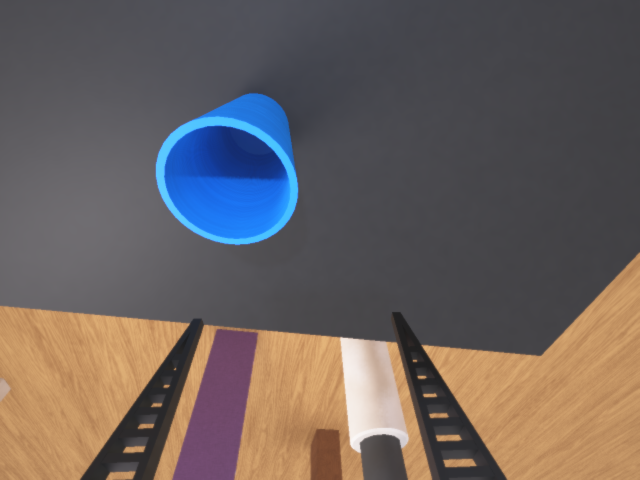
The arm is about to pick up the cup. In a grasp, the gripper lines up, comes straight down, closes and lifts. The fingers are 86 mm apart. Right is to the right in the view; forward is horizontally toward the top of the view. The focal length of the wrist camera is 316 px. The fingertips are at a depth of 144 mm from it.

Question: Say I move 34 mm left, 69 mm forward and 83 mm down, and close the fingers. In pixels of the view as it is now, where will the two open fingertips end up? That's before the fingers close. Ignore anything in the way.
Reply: [154, 116] and [313, 111]

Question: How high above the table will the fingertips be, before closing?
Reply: 54 mm

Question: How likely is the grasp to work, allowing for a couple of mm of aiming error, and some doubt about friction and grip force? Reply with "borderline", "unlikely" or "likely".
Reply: borderline

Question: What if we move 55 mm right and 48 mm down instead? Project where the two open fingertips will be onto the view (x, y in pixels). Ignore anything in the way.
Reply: [319, 254] and [466, 249]

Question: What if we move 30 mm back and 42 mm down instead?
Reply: [231, 301] and [371, 296]

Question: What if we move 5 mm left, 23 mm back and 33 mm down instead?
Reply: [218, 304] and [366, 299]

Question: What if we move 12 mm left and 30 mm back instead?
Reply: [192, 361] and [361, 355]
